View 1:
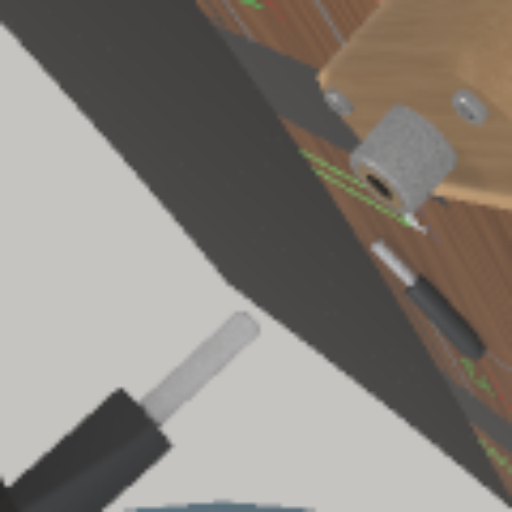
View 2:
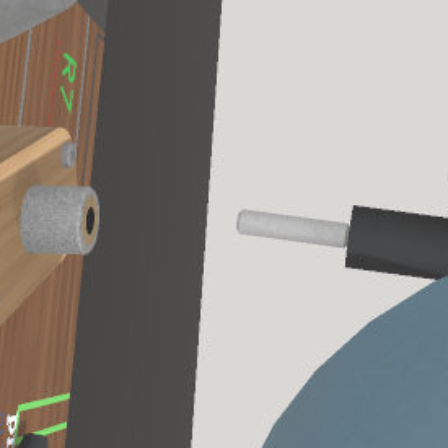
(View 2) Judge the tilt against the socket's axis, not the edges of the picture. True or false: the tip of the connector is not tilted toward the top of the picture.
False

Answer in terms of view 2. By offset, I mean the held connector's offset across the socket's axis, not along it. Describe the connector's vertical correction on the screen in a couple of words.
Move it down

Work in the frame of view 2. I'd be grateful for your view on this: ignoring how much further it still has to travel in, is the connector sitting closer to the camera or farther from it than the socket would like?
farther
